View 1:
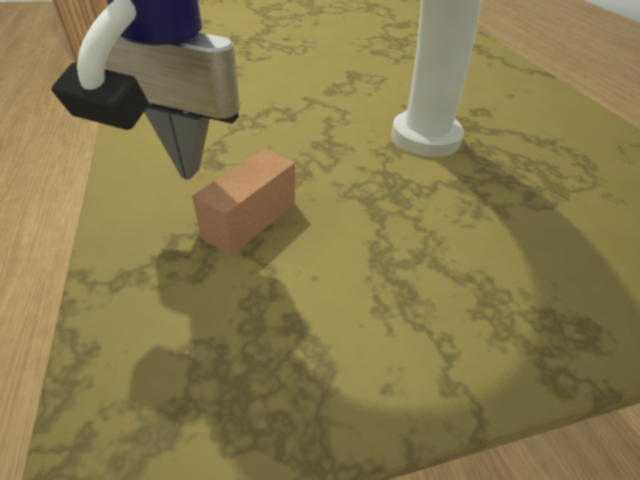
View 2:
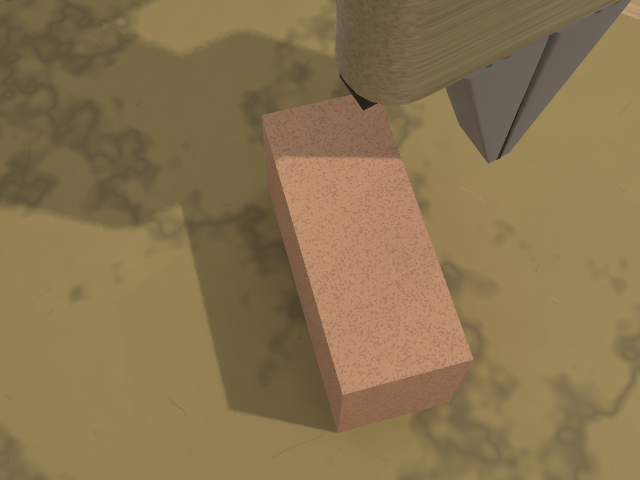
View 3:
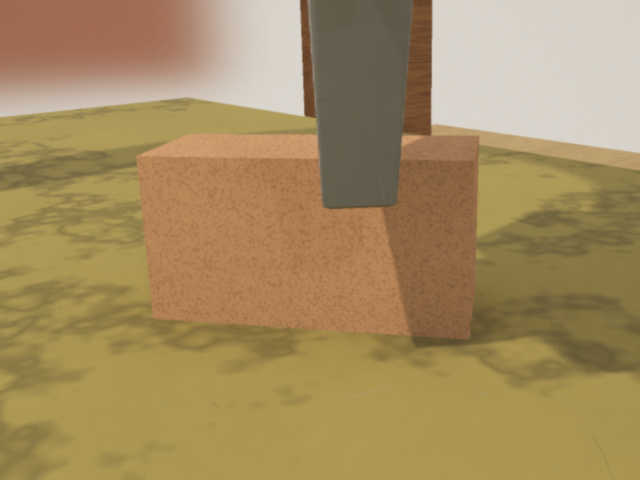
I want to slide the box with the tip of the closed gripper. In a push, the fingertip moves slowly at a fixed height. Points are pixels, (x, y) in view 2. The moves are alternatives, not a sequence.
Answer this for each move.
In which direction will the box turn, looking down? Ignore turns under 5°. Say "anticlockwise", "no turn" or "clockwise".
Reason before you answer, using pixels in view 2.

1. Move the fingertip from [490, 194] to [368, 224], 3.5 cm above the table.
Center of mass: [356, 262]
Looking along the push, its line passes 0.8 cm right of the center of mass.
Pushing on the right turns it counterclockwise.
Answer: anticlockwise

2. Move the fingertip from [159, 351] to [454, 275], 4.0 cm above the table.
Center of mass: [356, 262]
Looking along the push, its line passes 1.8 cm right of the center of mass.
Pushing on the right turns it counterclockwise.
Answer: anticlockwise

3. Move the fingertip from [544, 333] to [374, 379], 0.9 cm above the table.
Center of mass: [356, 262]
Looking along the push, its line passes 3.6 cm left of the center of mass.
Pushing on the left turns it clockwise.
Answer: clockwise
